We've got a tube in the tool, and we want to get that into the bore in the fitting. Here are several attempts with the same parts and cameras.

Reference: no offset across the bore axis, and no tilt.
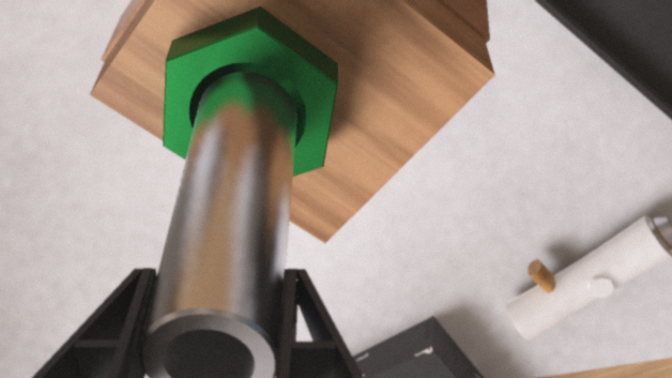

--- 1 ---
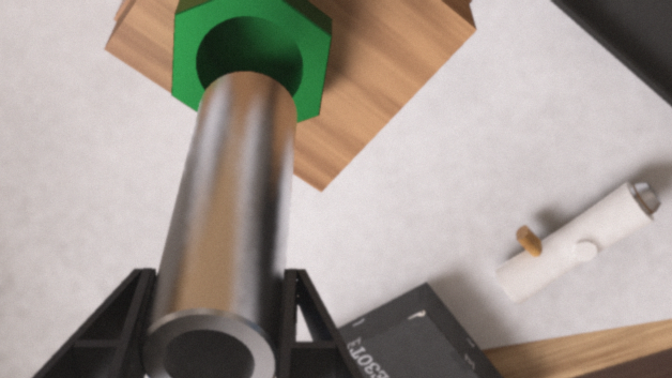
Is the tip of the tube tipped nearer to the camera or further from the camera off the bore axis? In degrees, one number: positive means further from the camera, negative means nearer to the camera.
0
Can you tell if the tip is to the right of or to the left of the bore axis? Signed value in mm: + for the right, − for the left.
+1.6
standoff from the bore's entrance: 24.8 mm

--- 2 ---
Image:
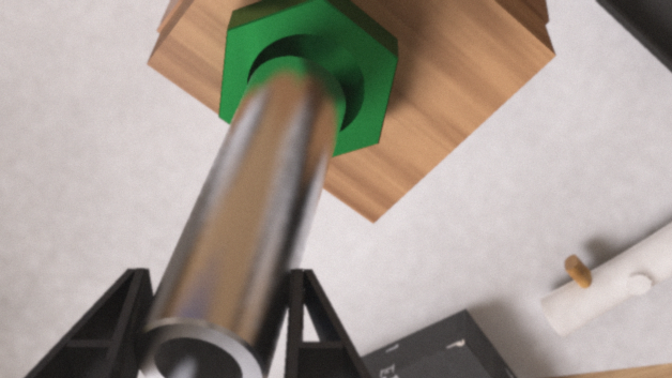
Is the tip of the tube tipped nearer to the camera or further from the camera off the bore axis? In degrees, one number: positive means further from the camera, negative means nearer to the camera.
-6
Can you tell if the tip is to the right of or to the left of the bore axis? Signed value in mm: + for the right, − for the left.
-1.9
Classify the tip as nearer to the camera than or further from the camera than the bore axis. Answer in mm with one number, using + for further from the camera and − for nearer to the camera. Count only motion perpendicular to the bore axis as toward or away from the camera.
+0.9
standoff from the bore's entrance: 4.4 mm

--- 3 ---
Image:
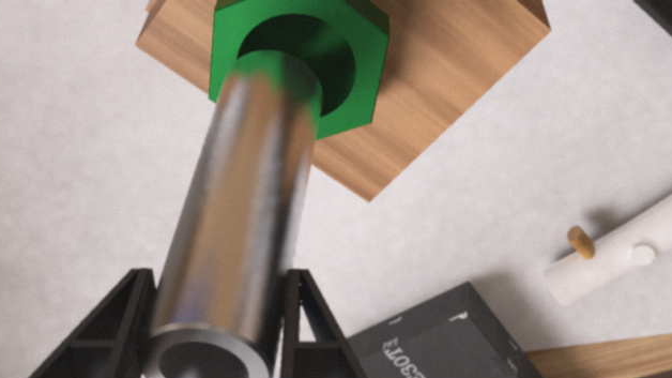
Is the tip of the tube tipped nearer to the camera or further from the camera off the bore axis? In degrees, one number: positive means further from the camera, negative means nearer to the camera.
-4
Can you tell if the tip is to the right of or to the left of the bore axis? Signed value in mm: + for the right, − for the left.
-4.5
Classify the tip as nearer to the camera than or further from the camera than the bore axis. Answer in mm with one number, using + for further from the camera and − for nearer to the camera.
+5.0
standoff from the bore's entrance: 4.0 mm

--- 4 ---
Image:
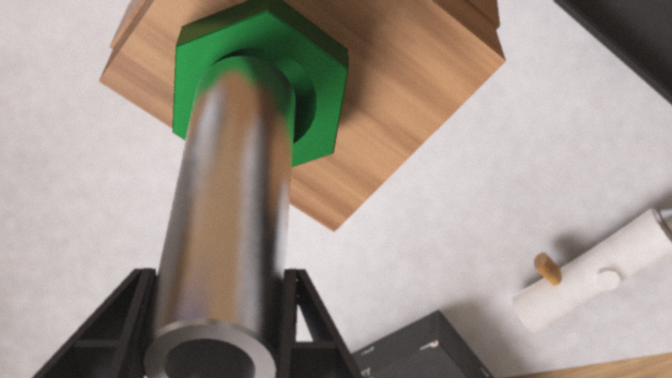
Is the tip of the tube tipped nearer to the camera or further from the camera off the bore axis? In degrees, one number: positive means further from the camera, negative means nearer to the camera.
-4
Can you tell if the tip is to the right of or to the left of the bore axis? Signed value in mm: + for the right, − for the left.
-2.9
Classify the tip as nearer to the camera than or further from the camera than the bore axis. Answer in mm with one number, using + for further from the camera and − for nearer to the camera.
-0.9
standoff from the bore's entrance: 1.7 mm

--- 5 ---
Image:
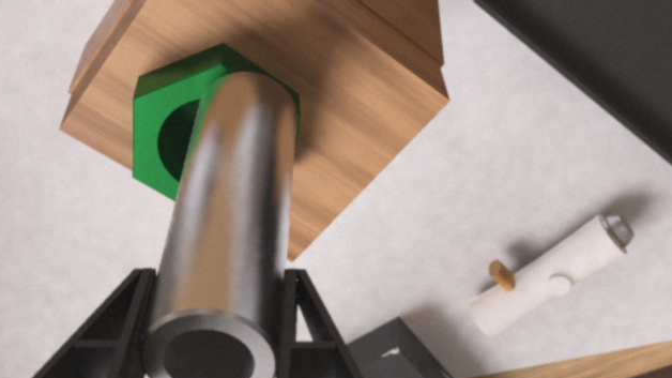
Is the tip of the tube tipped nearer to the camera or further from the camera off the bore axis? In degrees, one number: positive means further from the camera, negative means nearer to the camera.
+1
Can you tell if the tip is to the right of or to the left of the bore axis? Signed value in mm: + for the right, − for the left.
+7.4
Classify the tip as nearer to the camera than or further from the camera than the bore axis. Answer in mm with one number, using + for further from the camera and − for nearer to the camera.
-10.9
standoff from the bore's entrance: 2.2 mm

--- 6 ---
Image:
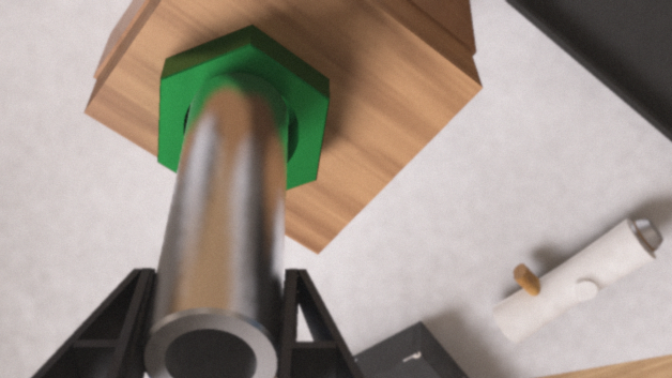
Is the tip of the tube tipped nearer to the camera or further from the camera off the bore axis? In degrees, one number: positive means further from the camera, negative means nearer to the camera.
0
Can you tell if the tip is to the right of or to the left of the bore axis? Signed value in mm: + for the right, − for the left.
-1.0
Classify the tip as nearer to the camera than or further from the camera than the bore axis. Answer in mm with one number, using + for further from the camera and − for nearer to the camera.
-4.3
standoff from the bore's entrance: 0.6 mm

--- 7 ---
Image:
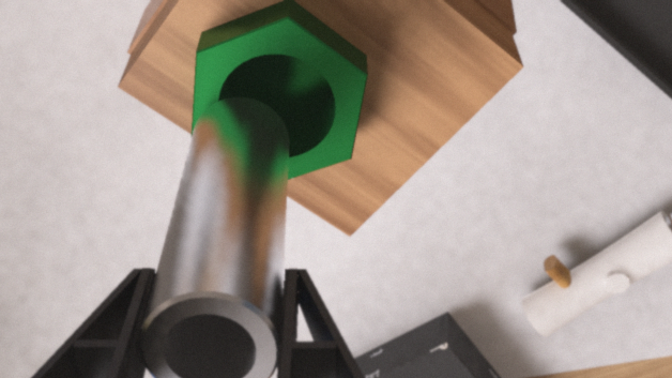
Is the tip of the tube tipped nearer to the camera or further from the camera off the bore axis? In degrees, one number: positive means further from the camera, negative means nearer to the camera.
+7
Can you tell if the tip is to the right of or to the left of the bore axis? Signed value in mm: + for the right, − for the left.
-7.4
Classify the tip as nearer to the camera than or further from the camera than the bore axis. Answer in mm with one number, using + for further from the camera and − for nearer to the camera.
+9.7
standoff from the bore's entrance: 1.8 mm
